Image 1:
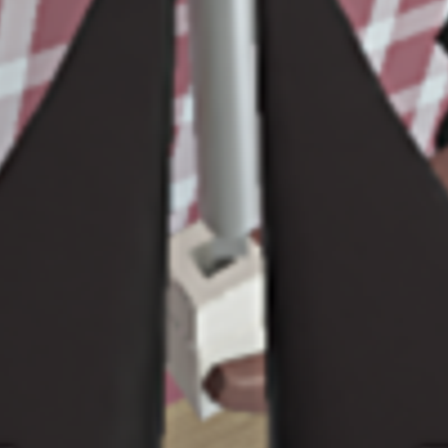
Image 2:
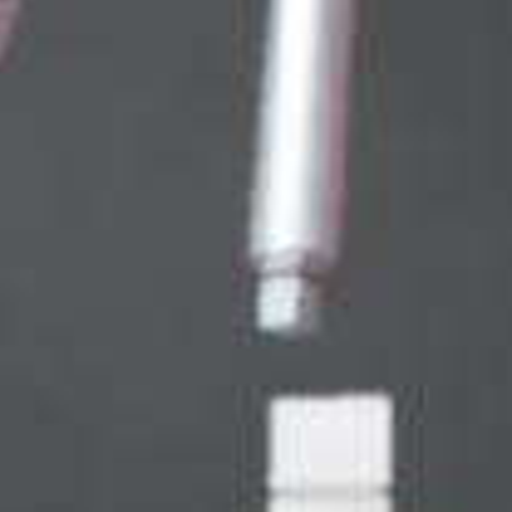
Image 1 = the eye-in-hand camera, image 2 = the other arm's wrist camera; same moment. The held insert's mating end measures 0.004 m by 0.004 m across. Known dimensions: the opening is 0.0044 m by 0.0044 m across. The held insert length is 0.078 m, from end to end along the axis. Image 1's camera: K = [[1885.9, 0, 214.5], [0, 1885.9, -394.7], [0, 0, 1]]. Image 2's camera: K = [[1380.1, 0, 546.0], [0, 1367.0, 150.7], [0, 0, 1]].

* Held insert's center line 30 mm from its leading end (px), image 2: (307, 55)
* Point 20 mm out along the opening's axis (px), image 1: (209, 148)
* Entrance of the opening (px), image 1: (211, 256)
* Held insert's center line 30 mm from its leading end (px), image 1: (222, 60)

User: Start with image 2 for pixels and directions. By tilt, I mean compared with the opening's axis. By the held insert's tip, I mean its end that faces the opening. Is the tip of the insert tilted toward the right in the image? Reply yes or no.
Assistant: no

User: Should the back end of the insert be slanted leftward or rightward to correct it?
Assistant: It should be slanted leftward.
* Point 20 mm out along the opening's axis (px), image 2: (335, 214)
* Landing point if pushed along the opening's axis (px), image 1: (231, 285)
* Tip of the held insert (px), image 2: (288, 328)
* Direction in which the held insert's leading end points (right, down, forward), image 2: [0.00, 0.92, -0.38]
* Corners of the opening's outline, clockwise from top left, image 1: (185, 251), (218, 233), (238, 261), (205, 279)
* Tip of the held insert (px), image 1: (230, 243)

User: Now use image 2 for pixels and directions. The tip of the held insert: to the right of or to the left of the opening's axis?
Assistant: Left

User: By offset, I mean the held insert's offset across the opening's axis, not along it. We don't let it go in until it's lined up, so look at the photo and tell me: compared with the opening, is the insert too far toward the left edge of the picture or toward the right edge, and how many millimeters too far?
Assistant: Toward the left edge, 4.4 mm
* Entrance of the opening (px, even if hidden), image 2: (332, 409)

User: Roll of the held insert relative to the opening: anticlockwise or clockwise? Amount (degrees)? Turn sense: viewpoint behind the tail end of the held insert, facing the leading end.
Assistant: Hard to tell from this view: probably between 41° clockwise and 9° clockwise. I'd look again from closer, or from another side.
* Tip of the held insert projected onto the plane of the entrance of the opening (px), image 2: (285, 410)

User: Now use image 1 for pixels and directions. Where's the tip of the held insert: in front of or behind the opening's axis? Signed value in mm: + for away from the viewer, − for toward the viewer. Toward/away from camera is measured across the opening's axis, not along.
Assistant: -3.8

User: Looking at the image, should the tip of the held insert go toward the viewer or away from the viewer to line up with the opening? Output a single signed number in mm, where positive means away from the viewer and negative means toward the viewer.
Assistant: +3.8

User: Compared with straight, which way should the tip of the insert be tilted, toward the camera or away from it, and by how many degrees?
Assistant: Away from the camera, 2°

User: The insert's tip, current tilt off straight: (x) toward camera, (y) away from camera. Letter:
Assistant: x
